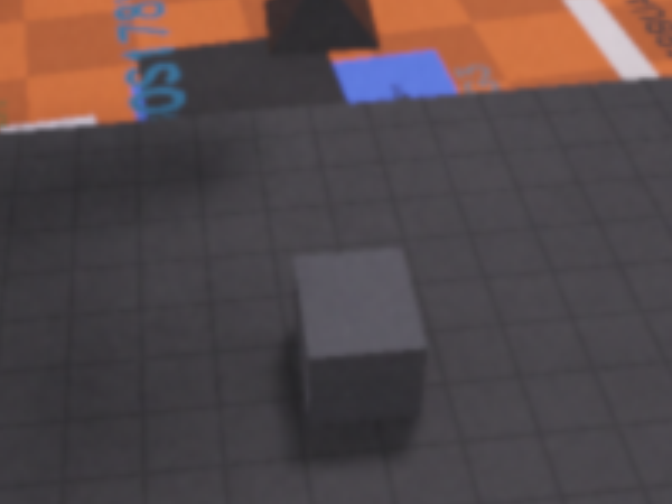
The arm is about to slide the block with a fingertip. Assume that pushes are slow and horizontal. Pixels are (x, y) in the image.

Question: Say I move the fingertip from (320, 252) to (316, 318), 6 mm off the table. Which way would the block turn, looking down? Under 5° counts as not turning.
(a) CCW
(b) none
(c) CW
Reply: a
